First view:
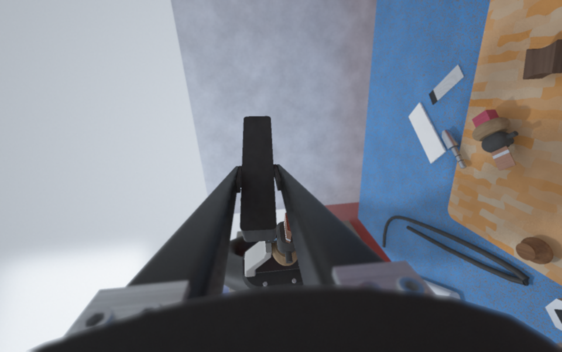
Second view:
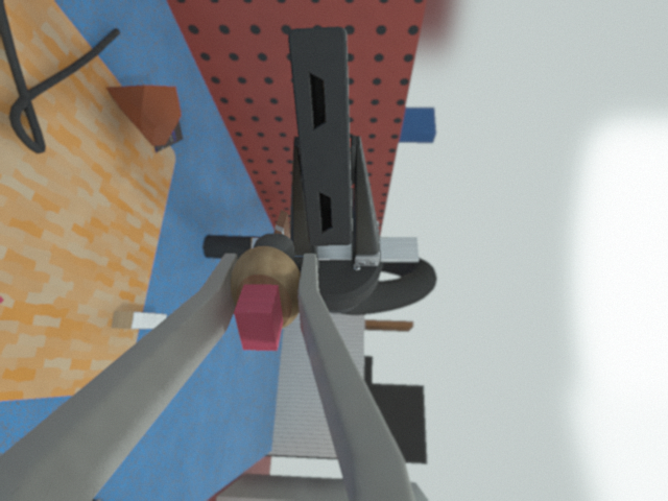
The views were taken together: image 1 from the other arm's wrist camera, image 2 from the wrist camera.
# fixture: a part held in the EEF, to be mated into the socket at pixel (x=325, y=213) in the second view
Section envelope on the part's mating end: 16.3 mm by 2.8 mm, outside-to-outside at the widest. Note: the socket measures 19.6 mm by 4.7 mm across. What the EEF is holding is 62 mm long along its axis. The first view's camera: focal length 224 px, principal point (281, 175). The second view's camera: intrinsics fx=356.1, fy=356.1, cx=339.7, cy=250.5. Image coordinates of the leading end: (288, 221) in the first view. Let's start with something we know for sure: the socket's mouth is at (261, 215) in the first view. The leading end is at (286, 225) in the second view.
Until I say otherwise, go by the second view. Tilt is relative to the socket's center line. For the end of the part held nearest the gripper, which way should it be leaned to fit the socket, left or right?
left
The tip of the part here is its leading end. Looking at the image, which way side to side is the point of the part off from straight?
Left
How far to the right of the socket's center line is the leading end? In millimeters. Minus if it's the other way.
-16
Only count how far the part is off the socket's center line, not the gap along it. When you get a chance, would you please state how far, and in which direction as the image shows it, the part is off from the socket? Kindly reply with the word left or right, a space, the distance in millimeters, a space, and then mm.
left 16 mm
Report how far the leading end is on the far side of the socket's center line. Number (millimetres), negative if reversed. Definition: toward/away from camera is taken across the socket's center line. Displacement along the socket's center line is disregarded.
9
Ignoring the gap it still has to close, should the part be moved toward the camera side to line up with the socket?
Yes
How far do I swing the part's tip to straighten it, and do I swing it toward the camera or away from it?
4°, away from the camera
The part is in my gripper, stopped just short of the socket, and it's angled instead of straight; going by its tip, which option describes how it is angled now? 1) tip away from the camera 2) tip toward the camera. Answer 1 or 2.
2
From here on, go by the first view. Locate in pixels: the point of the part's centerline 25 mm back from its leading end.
(286, 235)
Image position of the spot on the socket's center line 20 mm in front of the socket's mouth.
(262, 225)
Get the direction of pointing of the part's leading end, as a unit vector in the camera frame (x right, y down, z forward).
[0.03, -0.60, -0.80]
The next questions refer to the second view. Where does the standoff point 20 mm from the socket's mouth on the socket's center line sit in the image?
(322, 235)
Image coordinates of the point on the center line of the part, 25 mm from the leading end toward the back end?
(276, 259)
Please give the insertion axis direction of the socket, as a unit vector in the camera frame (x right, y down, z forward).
[0.03, -0.53, 0.85]
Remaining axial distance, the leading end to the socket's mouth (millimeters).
3 mm
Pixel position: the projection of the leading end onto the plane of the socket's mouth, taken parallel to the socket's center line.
(287, 222)
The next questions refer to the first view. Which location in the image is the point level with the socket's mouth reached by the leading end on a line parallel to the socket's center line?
(288, 219)
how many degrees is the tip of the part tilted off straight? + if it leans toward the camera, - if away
-5°
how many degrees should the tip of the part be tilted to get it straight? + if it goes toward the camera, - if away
+5°
